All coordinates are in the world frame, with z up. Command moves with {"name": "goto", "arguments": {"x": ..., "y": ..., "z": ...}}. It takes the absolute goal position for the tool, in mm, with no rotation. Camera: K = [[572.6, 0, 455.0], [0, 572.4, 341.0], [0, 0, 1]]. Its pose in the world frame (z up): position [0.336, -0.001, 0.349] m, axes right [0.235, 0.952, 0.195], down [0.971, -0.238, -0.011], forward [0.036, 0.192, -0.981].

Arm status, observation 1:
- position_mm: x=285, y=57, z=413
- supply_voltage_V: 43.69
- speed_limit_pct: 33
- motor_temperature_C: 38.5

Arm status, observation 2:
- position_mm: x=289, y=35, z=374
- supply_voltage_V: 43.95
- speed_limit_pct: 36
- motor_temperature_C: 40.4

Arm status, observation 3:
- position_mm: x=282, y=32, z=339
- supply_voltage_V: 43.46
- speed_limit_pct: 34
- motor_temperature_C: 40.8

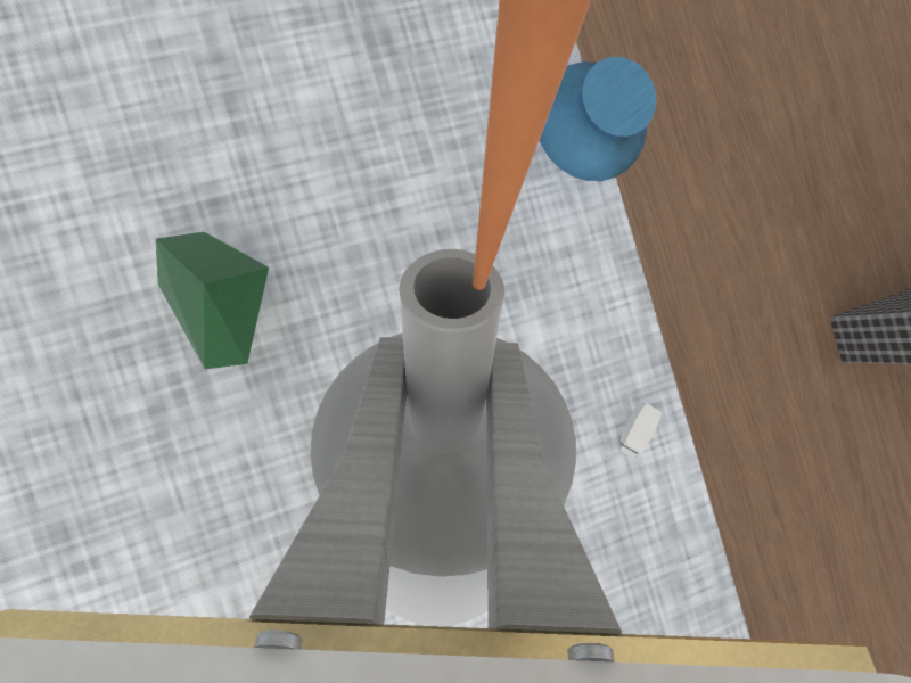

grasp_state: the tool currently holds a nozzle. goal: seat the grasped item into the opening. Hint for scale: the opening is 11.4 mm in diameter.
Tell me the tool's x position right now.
282 mm

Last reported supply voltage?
43.46 V

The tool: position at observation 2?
x=289, y=35, z=374
